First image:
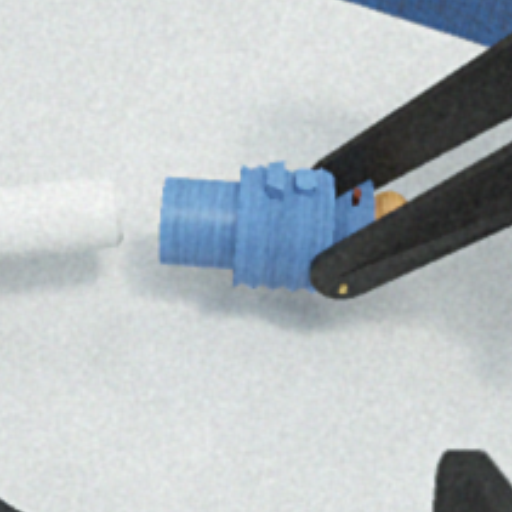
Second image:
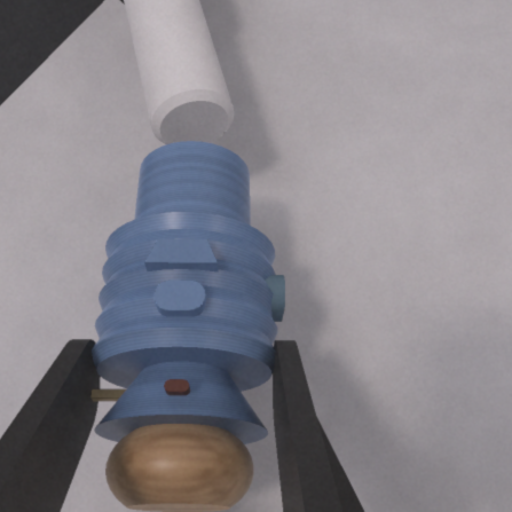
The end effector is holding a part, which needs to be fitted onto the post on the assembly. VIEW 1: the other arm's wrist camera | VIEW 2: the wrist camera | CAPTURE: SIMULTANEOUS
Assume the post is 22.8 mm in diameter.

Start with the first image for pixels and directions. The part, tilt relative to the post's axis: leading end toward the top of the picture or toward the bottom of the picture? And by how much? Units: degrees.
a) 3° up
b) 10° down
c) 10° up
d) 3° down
c

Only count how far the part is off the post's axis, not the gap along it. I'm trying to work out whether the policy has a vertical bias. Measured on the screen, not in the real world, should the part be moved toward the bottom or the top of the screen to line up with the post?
Top

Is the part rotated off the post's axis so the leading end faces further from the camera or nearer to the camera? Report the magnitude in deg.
Further, 10°

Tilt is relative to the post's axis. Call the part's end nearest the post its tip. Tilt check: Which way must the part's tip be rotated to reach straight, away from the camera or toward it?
The tip must be rotated 10° toward the camera.

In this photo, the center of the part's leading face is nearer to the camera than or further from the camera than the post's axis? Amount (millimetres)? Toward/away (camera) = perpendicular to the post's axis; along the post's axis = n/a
0 mm

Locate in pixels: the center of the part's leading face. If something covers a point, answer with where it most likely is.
(163, 220)

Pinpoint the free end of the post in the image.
(119, 211)

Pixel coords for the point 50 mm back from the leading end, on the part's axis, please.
(318, 231)

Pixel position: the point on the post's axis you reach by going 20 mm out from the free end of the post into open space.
(181, 205)

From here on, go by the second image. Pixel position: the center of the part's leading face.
(195, 175)

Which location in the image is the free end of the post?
(194, 126)

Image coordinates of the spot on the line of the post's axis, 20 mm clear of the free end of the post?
(210, 185)

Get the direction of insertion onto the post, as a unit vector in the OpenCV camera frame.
[-0.24, -0.84, 0.48]

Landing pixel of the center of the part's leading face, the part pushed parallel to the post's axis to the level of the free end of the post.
(185, 136)

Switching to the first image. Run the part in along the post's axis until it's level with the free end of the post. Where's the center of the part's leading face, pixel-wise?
(121, 224)
